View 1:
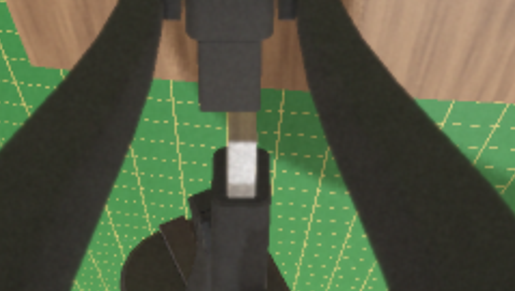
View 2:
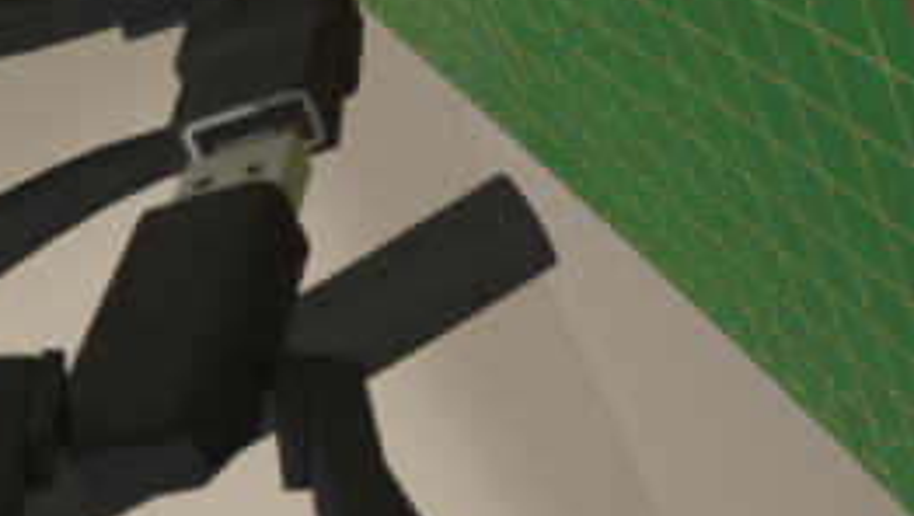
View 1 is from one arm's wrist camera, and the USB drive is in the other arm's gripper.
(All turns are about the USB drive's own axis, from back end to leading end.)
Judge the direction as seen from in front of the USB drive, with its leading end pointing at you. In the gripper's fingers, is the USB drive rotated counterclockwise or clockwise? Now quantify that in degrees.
26° clockwise

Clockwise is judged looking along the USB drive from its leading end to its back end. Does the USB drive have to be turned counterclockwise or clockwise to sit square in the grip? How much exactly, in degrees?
26° counterclockwise

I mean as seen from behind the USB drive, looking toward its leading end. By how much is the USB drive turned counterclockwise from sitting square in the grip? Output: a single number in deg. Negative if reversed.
+26
